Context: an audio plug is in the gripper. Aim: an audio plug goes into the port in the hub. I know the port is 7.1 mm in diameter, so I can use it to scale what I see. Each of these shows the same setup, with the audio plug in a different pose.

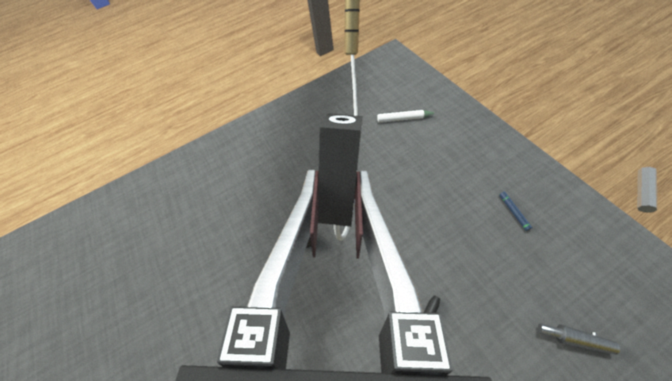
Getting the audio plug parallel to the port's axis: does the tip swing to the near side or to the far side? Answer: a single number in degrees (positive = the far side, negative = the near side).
1.4
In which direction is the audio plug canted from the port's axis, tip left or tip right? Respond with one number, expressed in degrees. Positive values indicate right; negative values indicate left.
2.9
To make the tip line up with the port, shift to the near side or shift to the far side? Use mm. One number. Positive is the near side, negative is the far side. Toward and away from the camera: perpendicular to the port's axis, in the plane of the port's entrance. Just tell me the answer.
7.1

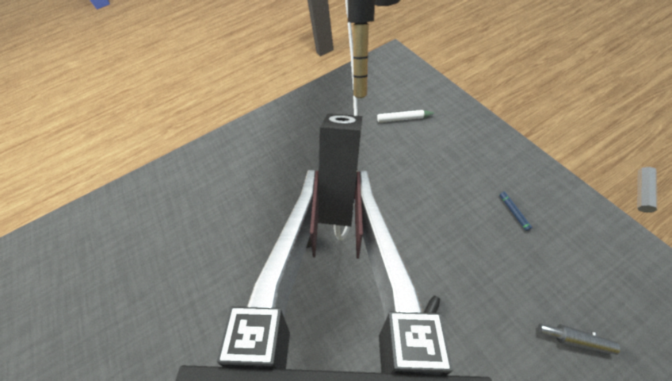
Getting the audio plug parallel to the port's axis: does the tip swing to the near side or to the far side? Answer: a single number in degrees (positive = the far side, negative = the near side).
-4.8
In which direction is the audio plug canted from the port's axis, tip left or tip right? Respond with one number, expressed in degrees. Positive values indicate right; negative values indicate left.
4.8

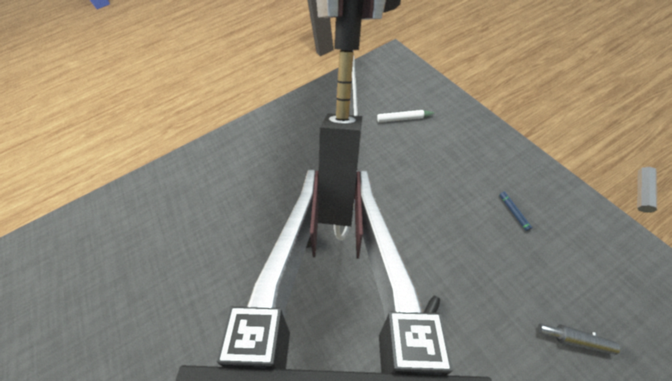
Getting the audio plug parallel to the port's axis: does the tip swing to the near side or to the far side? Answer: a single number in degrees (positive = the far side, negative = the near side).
0.0
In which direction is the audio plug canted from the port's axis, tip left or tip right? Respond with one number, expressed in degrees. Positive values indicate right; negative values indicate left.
0.0
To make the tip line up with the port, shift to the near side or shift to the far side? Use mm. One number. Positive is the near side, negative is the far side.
0.0

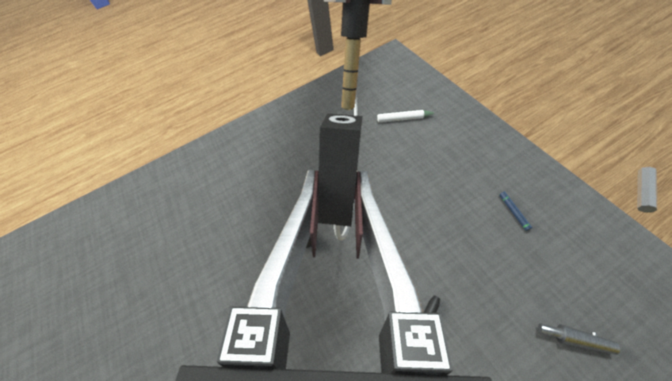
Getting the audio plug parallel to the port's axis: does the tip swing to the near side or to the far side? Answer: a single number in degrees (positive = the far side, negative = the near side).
-3.8
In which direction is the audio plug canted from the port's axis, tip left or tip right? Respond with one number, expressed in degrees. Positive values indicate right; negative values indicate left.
-0.3
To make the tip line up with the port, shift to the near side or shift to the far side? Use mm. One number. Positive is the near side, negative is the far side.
-0.2

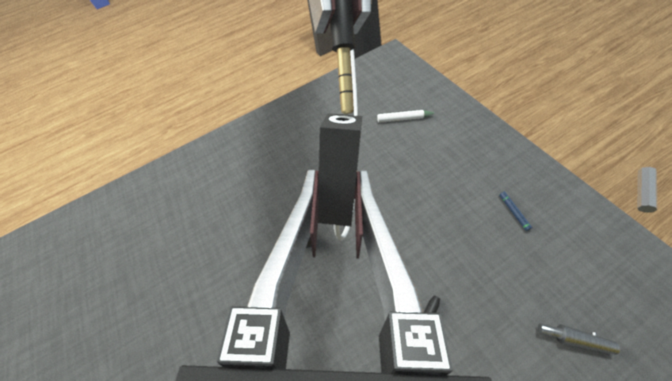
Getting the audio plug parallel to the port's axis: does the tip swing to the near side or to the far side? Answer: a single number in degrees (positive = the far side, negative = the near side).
24.0
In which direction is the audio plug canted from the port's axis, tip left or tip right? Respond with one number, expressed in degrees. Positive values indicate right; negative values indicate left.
7.9
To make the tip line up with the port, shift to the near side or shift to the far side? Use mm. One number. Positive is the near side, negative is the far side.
0.7

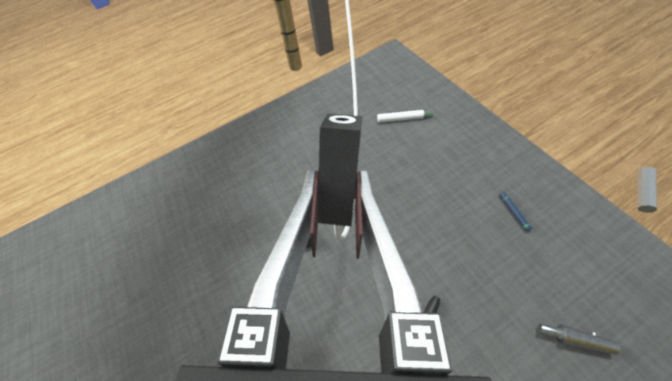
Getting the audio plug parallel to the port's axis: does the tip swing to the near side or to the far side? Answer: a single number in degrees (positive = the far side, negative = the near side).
-20.3
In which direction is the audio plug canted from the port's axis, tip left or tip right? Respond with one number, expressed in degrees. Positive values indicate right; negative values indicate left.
9.2
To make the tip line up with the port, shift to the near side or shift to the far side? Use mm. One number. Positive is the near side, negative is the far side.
11.2

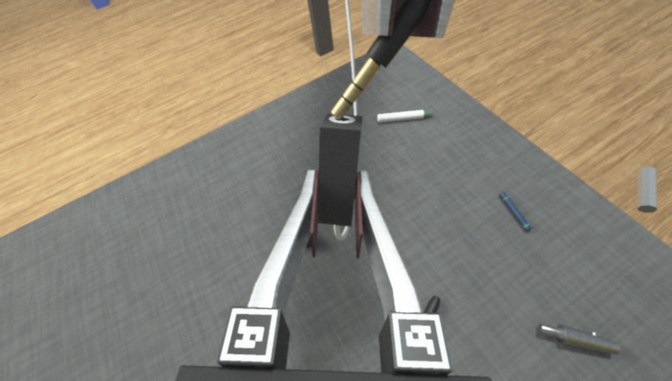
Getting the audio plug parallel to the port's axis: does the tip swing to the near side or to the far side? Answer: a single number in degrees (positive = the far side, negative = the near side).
2.2
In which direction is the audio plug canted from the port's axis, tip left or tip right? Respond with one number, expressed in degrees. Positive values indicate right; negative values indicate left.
-33.4
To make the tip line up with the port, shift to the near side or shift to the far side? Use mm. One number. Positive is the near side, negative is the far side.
-1.0

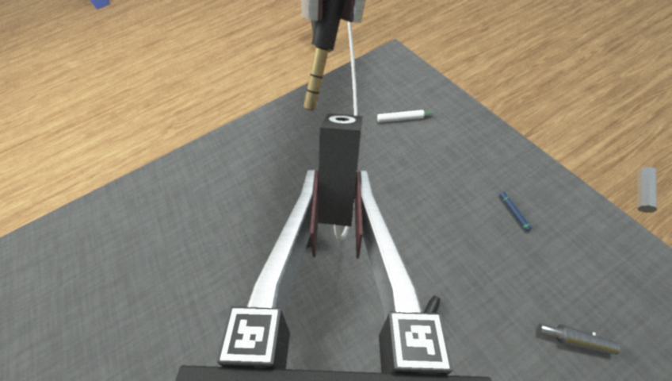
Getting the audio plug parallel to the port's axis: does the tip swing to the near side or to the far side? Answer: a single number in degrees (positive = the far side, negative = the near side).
0.6
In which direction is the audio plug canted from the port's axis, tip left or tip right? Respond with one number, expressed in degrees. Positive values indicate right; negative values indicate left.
-11.8
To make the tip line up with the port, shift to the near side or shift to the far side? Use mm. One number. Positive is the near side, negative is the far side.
14.3
